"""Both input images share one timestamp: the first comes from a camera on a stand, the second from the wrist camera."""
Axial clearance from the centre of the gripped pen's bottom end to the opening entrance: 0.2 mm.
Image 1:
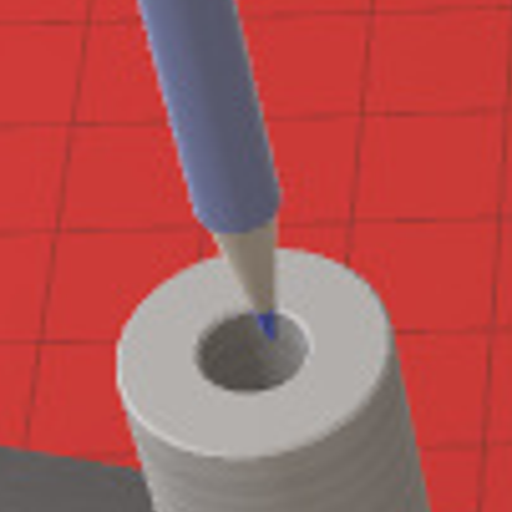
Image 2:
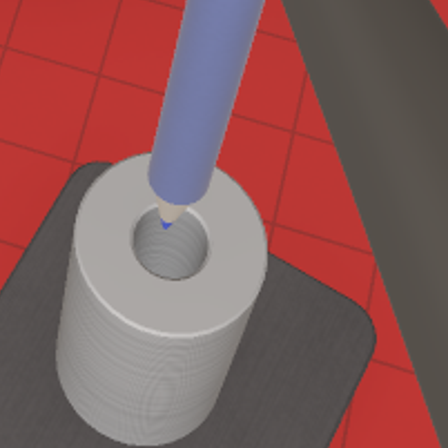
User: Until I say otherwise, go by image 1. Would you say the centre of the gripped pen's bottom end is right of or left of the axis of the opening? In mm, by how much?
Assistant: 1.7 mm right
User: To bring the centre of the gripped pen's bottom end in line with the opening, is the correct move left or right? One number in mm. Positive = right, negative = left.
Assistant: -1.7
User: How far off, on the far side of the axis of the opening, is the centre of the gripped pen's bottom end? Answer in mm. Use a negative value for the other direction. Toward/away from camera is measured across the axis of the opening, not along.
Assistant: 0.7
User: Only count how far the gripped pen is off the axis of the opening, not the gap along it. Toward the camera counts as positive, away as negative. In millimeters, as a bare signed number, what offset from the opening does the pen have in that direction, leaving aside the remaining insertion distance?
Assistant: -0.7
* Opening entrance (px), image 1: [253, 348]
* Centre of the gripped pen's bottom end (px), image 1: [271, 337]
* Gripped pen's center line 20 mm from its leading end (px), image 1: [227, 163]
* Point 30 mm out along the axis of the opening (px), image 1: [186, 80]
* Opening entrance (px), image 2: [171, 240]
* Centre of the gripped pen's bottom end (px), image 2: [165, 226]
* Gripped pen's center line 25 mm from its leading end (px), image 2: [187, 143]
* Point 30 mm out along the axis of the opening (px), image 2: [198, 139]
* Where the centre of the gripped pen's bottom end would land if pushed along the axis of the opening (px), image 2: [165, 226]
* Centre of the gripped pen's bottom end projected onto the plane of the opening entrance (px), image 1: [271, 338]
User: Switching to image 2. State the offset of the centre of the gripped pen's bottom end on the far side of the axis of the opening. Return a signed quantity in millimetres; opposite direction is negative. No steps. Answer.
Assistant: 1.4
